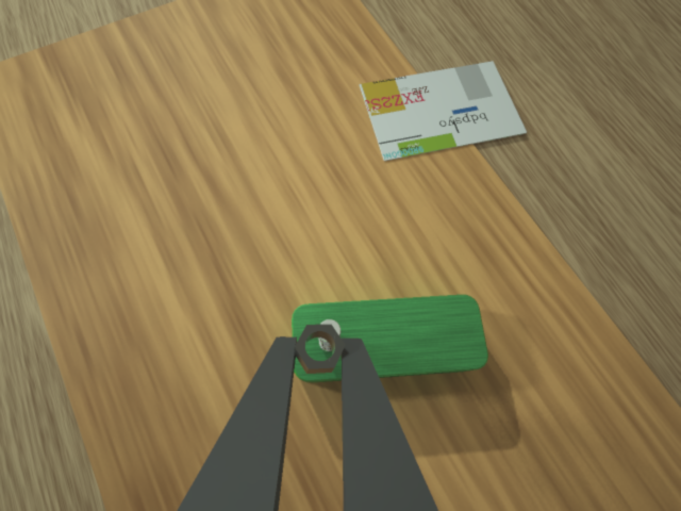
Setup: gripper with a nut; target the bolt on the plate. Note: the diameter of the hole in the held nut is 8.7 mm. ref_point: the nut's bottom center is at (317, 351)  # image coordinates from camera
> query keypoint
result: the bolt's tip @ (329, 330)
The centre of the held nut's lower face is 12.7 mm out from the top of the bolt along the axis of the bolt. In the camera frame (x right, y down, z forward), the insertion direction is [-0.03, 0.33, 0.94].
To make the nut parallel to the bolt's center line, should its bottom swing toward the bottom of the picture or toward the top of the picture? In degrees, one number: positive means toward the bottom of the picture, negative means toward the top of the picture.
-8.7
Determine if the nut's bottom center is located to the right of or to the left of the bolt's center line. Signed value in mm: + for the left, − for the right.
4
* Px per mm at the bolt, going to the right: 2.9
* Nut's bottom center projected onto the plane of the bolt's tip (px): (318, 355)
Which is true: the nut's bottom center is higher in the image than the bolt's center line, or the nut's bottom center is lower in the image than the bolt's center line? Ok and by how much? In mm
Lower, 8 mm
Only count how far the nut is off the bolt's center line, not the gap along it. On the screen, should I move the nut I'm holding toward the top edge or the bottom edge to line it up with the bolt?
top
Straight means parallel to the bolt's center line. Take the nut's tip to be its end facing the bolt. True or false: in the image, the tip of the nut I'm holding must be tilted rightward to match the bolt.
True
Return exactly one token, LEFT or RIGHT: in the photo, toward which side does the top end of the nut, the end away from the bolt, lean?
RIGHT
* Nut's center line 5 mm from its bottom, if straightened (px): (317, 350)
